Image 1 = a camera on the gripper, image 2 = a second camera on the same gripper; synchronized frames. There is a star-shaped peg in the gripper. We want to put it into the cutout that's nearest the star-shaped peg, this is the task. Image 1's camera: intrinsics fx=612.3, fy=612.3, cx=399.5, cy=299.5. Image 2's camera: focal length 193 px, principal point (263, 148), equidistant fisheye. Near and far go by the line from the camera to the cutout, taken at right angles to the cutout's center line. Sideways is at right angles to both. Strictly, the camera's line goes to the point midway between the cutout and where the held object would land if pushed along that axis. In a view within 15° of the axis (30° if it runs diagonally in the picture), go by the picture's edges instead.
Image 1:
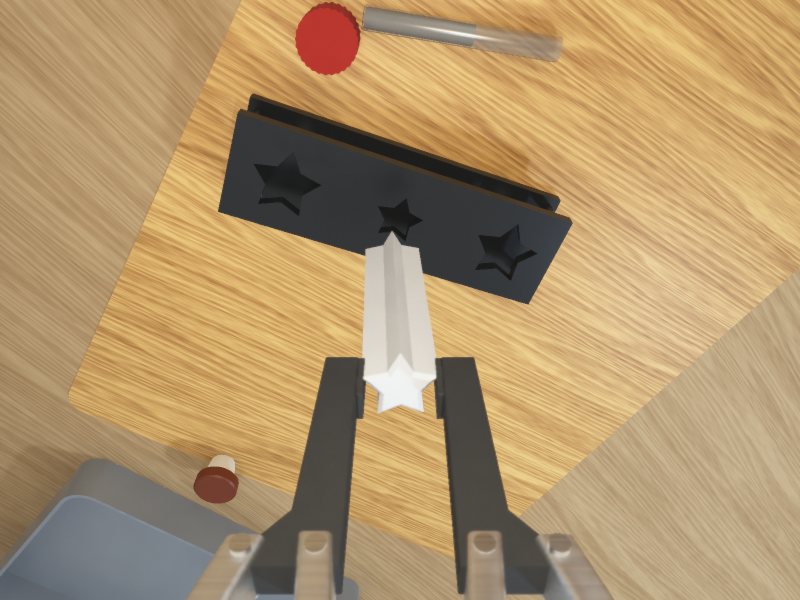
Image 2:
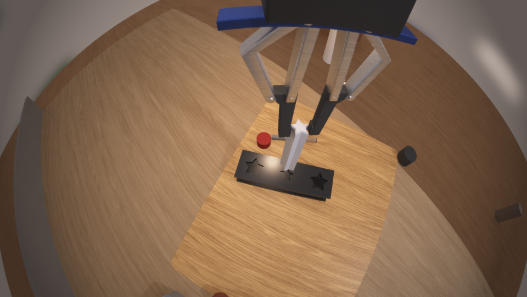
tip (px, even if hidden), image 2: (287, 165)
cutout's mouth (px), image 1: (398, 220)
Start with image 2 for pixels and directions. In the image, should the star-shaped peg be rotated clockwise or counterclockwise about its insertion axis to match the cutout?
clockwise
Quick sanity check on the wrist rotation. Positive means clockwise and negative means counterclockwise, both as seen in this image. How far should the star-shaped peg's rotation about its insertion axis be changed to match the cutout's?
19°
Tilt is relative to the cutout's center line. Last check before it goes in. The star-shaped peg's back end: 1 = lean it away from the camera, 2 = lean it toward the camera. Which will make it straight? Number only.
2
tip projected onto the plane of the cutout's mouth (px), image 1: (393, 216)
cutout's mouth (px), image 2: (286, 174)
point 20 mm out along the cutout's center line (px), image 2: (288, 170)
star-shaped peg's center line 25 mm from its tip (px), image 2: (290, 157)
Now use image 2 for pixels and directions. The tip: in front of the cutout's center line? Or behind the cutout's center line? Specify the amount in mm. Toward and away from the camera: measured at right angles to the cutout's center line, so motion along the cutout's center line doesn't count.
1 mm behind
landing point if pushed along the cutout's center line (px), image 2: (284, 173)
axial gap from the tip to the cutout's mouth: 38 mm
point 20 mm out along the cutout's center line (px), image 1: (398, 239)
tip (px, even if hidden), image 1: (392, 255)
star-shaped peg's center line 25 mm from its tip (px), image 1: (393, 282)
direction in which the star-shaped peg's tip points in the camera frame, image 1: [-0.04, -0.47, 0.88]
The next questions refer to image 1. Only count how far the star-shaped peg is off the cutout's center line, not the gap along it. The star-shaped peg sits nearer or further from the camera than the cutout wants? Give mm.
Nearer, 2 mm.
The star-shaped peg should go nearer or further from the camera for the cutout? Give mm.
Further, 2 mm.
